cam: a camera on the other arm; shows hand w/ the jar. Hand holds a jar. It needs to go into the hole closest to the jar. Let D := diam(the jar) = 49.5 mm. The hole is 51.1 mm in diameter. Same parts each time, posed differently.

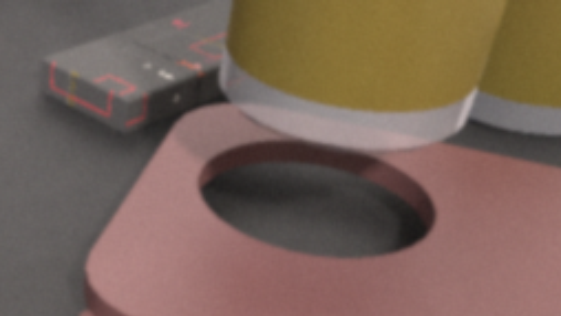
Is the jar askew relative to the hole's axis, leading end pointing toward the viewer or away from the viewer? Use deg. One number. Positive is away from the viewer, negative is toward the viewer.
0
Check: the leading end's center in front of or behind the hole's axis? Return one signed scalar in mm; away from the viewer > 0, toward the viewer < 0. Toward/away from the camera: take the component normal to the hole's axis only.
0.0
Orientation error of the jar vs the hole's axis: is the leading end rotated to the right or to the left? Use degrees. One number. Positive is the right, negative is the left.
0

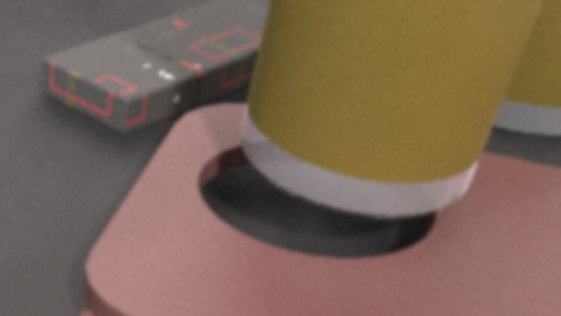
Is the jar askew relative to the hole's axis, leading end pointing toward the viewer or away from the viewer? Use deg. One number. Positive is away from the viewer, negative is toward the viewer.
2
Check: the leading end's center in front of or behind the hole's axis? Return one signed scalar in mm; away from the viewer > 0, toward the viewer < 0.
7.7
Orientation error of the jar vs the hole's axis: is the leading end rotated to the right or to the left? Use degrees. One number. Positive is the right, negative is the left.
-2

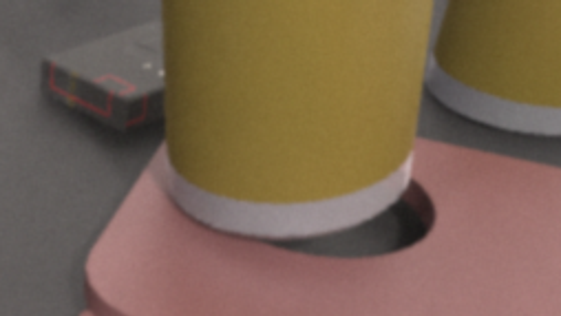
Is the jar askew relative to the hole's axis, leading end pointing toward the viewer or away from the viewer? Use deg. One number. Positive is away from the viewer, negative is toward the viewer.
4
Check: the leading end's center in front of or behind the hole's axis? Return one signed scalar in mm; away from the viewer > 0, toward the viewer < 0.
-4.5
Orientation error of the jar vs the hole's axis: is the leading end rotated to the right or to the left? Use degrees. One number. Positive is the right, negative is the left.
9

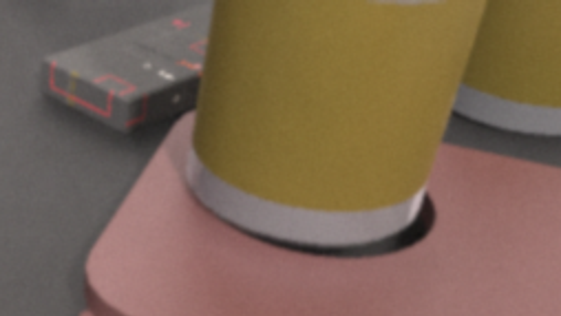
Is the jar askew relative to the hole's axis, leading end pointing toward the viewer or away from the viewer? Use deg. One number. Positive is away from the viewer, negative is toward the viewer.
0
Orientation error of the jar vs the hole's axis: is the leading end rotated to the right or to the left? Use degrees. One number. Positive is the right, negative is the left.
0

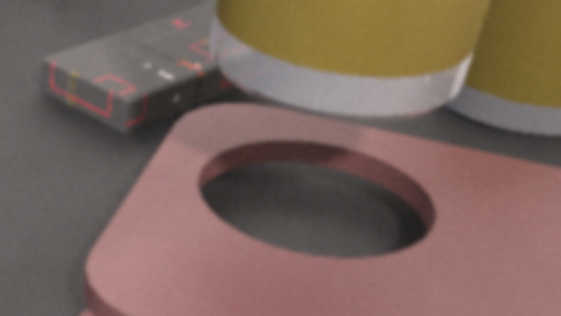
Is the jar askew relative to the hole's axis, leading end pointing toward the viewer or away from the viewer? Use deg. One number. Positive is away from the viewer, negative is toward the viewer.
0
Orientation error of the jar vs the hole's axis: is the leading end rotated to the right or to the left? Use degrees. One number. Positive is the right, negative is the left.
0

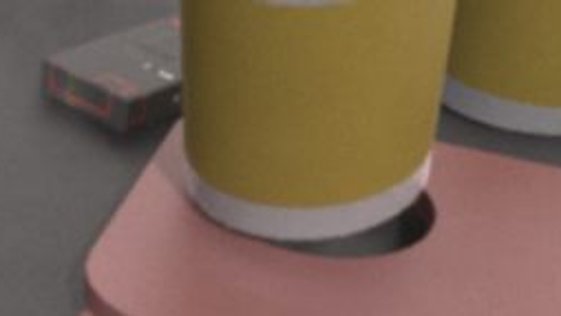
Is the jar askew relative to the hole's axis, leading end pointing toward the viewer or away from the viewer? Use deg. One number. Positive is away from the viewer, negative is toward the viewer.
8
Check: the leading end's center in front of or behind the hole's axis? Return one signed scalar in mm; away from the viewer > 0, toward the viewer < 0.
-3.9
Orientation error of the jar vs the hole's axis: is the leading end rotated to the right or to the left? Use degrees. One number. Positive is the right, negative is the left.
9
